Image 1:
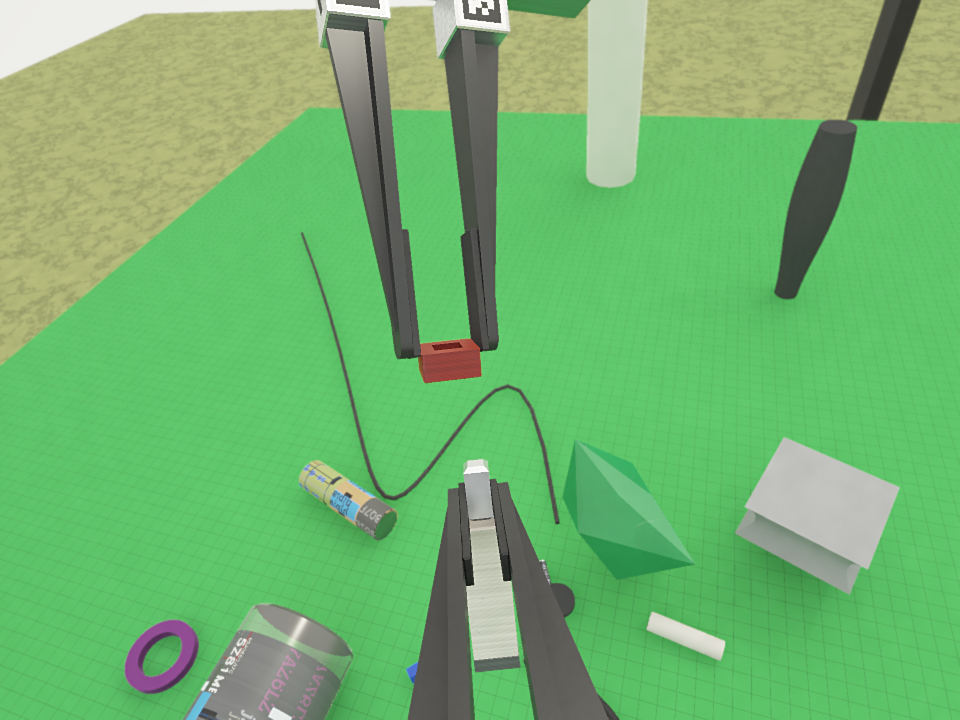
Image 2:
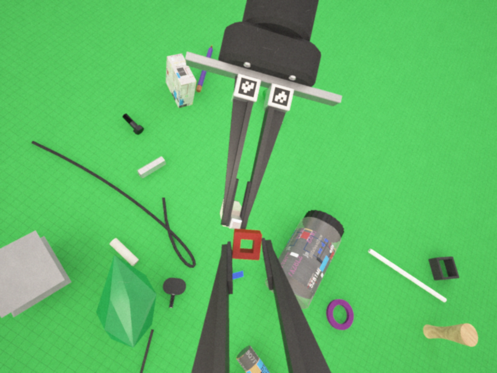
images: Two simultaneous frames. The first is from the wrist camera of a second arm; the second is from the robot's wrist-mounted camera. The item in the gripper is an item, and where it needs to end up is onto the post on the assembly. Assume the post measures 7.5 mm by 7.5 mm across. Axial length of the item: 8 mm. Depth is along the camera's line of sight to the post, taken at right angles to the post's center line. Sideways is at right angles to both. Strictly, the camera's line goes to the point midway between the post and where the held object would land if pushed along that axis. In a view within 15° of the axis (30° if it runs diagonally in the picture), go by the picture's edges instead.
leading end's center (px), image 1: (449, 373)
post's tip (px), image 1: (475, 463)
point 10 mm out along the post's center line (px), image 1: (472, 432)
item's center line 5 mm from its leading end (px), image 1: (448, 357)
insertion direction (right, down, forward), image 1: [0.10, 0.96, 0.25]
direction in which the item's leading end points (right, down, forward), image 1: [0.07, 0.97, 0.23]
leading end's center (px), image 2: (246, 242)
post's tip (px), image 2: (235, 225)
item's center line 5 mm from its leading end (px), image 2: (246, 244)
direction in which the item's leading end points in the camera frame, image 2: [-0.10, -0.14, 0.99]
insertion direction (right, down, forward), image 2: [-0.13, -0.13, 0.98]
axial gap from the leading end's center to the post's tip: 28 mm
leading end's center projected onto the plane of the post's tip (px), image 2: (241, 230)
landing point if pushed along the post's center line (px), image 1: (459, 461)

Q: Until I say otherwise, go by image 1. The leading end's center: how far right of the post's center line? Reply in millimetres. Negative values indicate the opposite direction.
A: -5

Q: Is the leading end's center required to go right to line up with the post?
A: yes

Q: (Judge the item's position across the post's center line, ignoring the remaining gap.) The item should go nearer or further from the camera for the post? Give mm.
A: Nearer, 3 mm.

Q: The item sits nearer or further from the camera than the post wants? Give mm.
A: Further, 3 mm.

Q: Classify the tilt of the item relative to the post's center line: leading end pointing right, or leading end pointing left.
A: left

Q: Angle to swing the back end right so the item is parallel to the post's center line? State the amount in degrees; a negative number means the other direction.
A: -2

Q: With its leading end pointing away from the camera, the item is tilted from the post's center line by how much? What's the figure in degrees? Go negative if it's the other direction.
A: -1

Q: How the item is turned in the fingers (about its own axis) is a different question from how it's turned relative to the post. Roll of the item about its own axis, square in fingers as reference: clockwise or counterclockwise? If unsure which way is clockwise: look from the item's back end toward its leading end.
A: clockwise

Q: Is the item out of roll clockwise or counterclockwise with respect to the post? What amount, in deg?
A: 9° counterclockwise

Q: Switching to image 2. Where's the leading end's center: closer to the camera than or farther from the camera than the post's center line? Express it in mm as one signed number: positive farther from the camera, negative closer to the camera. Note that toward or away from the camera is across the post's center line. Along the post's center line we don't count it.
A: 5
